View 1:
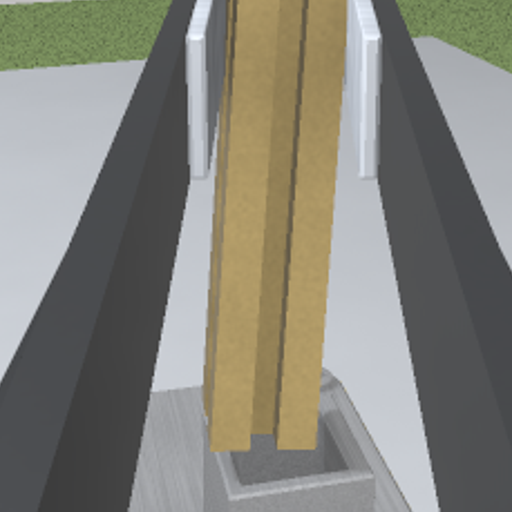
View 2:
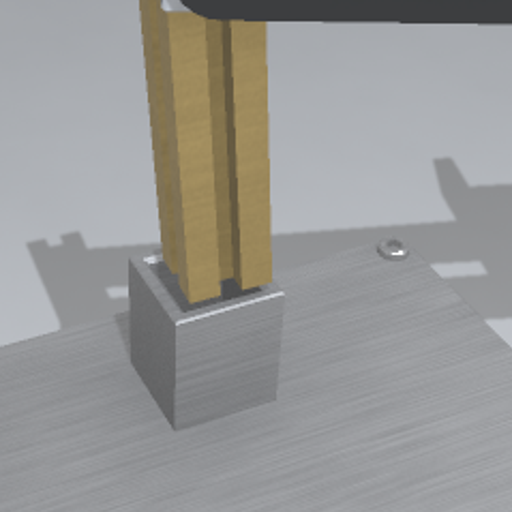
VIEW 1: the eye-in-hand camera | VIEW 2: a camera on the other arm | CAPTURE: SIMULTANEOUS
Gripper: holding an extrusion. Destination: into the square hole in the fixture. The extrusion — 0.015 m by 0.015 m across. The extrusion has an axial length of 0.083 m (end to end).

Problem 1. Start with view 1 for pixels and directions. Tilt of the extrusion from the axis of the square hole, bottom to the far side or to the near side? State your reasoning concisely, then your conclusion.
If it were straight, the extrusion would be seen about 56° from end-on
It's seen about 60° from end-on
Its top leans 60 - 56 = 4° to the far side, so its bottom points to the near side
So: near side
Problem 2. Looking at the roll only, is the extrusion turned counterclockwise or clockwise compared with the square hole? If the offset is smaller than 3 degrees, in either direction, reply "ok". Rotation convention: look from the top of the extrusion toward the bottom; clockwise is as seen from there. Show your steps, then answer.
Across its bottom, its midline runs from (206, 423) to (306, 421)
Matched to the square hole, that would run from (206, 425) to (305, 418)
So it's rolled about 6° clockwise
So: clockwise
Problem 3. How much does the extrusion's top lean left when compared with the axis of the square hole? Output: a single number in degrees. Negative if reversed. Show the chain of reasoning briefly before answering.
Bottom at (256, 422)
50 mm back along its center line: (278, 93)
If it were straight, that would be at (258, 98)
The difference has a component of 20.3 px right
At about 7.15 px/mm, that's 20.3 / 7.15 = 2.8 mm
Its top leans asin(2.8 / 50) = 3° that way, so its bottom points left
So: -3
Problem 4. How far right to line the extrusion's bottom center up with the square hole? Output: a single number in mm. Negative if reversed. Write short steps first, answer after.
Bottom at (256, 422), square hole at (285, 441)
Gap along the axis ≈ 3.9 mm
Pushed straight in, it lands at (256, 445)
Its miss has a component of 28.6 px left
Scale that way ≈ 6.71 px/mm
Offset = 28.6 / 6.71 = 4.3 mm
So: 4.3
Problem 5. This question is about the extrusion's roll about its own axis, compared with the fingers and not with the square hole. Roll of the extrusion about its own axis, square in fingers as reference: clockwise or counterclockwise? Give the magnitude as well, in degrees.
counterclockwise, 9 degrees
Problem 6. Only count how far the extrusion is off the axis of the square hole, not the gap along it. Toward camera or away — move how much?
1.0 mm away from the camera.
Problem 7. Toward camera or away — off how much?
1.0 mm toward the camera.
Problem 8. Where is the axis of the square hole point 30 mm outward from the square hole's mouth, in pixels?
(287, 255)
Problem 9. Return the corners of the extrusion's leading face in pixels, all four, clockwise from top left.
(202, 397), (298, 395), (315, 449), (210, 451)
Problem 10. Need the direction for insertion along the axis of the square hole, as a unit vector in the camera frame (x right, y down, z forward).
[-0.01, 0.98, 0.20]
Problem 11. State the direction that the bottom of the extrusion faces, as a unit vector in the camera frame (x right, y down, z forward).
[-0.07, 0.99, 0.14]
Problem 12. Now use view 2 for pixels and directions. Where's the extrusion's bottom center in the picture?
(216, 269)
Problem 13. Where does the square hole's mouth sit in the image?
(205, 273)
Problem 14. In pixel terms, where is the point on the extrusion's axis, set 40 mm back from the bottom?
(203, 56)
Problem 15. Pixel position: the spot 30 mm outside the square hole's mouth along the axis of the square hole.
(209, 126)
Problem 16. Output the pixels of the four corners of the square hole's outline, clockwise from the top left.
(149, 260), (225, 240), (262, 287), (184, 309)
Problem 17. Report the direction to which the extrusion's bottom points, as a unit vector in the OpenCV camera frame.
[0.08, 0.75, 0.66]
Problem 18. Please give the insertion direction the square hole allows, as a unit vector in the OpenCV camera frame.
[0.00, 0.72, 0.69]
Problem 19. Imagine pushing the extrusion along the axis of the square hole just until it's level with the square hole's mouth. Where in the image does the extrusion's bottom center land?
(215, 287)
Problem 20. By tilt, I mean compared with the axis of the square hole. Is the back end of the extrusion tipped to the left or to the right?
left
